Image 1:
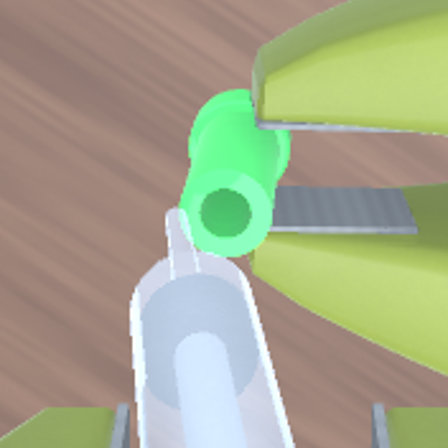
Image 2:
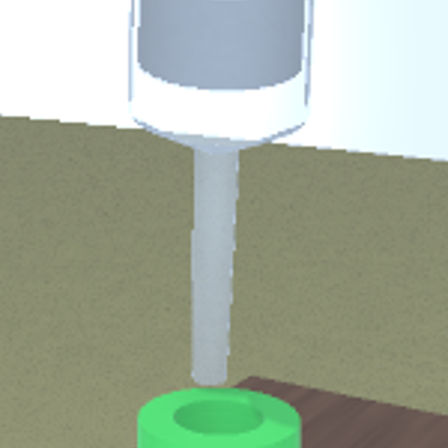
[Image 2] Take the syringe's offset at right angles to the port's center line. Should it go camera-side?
Yes.

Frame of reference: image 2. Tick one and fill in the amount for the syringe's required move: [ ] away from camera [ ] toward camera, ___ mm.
Toward camera, 6.7 mm

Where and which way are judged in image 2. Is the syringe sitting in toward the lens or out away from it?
out

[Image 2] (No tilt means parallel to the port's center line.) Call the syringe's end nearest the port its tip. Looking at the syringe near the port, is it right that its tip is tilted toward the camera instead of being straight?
No

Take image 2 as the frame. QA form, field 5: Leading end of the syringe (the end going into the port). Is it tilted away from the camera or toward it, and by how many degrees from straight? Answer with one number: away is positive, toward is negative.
12°

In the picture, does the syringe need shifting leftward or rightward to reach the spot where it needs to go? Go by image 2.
It needs shifting rightward.
